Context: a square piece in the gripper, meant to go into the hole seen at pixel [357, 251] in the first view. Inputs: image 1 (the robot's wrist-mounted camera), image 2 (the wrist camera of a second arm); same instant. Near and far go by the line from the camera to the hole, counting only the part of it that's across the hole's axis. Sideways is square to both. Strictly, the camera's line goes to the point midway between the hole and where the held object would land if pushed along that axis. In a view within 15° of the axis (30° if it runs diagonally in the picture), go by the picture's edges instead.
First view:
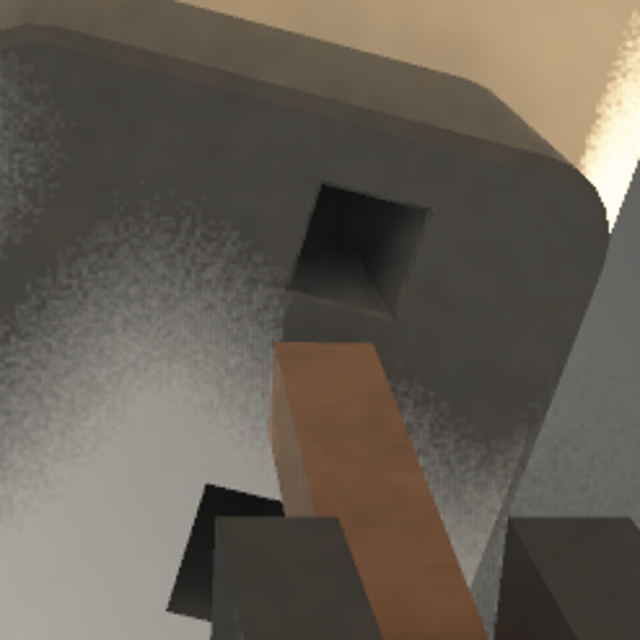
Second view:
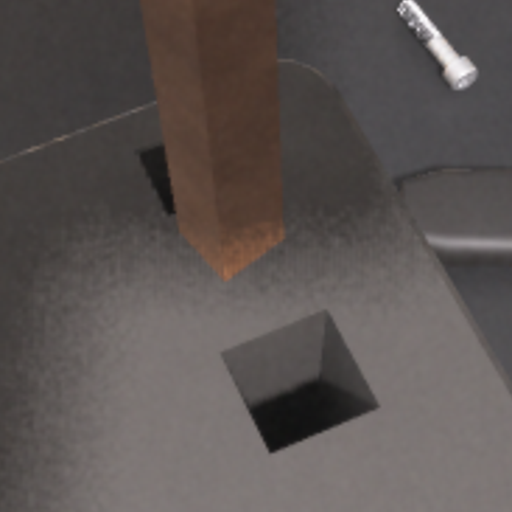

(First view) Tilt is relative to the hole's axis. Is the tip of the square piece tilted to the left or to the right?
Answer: The tip is tilted to the right.
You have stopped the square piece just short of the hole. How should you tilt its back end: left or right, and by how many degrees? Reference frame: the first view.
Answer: Right, 2°
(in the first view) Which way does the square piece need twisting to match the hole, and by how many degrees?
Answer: Clockwise, 14°
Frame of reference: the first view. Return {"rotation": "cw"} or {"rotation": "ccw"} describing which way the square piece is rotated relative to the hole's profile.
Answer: {"rotation": "ccw"}
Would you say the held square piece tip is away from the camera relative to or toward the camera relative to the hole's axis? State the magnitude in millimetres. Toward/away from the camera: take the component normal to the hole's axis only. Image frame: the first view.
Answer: Away, 7.4 mm
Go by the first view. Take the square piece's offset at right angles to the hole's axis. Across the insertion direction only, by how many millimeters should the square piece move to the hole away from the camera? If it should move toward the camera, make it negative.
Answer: -7.4 mm
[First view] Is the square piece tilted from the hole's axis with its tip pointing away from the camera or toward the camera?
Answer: Away
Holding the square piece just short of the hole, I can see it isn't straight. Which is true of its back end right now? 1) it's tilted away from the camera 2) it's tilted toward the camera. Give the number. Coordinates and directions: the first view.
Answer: 2
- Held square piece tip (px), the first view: [320, 388]
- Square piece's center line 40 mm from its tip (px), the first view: [382, 606]
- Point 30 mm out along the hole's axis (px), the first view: [432, 382]
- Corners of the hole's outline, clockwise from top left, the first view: [322, 184], [428, 212], [392, 316], [288, 290]
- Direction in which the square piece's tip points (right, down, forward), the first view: [0.04, -0.43, 0.90]
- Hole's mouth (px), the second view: [189, 168]
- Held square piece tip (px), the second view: [231, 236]
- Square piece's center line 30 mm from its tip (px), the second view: [211, 40]
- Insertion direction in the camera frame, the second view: [0.03, 0.44, 0.90]
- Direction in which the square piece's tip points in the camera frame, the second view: [0.08, 0.42, 0.90]
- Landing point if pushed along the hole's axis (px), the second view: [231, 247]
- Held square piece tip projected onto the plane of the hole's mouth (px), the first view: [316, 380]
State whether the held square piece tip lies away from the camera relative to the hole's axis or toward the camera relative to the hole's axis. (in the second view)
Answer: Toward
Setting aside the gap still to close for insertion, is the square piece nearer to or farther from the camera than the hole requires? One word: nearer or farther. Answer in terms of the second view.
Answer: nearer
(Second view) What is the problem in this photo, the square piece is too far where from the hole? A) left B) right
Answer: B
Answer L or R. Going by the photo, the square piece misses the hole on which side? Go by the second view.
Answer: R
